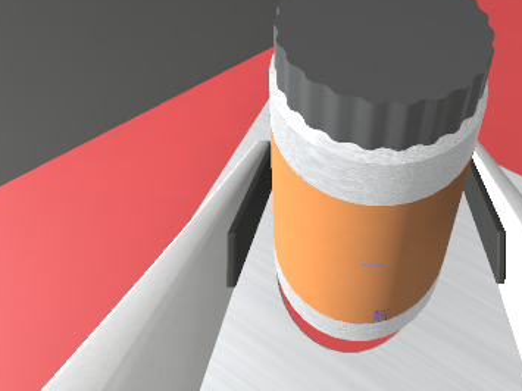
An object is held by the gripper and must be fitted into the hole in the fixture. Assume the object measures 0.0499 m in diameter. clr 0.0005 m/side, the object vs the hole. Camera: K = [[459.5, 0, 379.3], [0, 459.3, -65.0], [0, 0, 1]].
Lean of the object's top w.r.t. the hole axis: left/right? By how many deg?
Right, 2 degrees
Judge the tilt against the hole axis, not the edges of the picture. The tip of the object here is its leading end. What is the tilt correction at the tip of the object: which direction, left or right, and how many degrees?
Right, 2°
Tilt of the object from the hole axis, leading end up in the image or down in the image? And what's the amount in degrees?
Down, 22 degrees
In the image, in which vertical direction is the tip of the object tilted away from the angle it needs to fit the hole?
Down
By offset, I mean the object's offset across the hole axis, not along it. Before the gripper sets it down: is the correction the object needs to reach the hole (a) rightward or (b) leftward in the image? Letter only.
b
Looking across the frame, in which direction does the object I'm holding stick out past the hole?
To the right.
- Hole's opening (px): (353, 249)
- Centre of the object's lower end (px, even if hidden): (359, 241)
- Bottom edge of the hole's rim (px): (350, 352)
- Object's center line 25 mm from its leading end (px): (365, 189)
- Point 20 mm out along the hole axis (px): (354, 241)
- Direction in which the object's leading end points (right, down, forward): [-0.09, 0.88, 0.46]
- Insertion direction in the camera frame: [-0.06, 0.65, 0.76]
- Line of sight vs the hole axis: 6 degrees
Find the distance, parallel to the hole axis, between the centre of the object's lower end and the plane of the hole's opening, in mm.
Hard to tell from nearly end-on: roughly 10 to 30 mm. A side view would help.
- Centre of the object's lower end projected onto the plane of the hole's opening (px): (357, 249)
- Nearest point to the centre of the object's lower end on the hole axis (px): (354, 241)
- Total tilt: 22 degrees
